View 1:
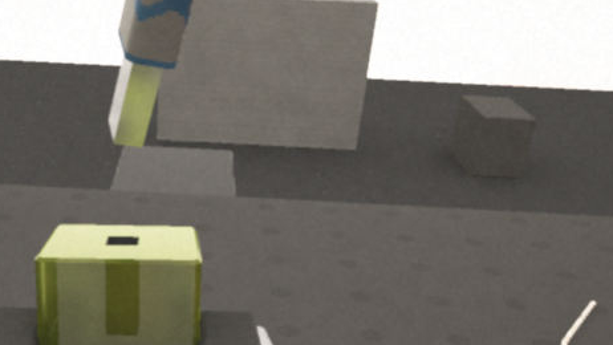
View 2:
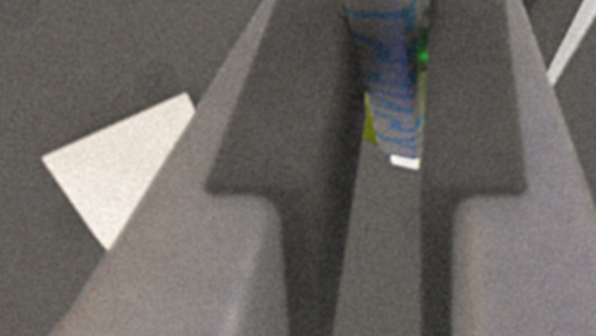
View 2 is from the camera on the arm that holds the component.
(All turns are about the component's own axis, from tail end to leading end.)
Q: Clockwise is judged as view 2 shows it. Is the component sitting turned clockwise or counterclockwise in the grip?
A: clockwise
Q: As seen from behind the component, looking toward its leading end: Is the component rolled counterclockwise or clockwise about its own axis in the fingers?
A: clockwise
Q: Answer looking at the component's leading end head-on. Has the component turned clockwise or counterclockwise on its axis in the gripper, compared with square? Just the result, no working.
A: counterclockwise
